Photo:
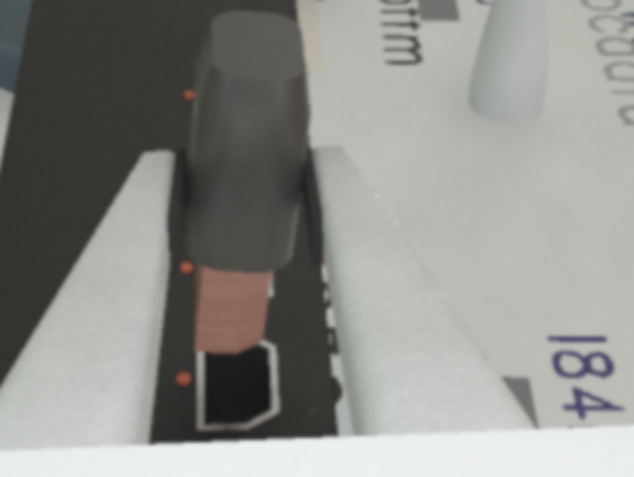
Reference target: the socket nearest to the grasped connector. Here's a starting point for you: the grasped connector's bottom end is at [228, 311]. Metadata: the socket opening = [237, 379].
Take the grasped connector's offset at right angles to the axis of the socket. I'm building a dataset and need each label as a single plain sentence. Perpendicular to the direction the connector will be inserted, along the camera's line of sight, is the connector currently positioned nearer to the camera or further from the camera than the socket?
It is positioned further from the camera.
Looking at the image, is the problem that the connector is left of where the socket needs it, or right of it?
It's left of it.
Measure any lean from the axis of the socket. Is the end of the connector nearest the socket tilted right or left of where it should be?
left
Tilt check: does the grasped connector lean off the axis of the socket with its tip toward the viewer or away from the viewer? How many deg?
0°
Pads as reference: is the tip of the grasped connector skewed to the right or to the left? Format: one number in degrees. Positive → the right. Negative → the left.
-7
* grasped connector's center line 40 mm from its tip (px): [255, 67]
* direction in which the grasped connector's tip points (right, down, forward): [-0.10, 0.79, 0.60]
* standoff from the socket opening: 9 mm
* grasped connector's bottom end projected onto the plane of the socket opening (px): [228, 361]
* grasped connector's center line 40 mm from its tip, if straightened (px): [225, 67]
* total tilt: 5°
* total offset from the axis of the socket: 4 mm
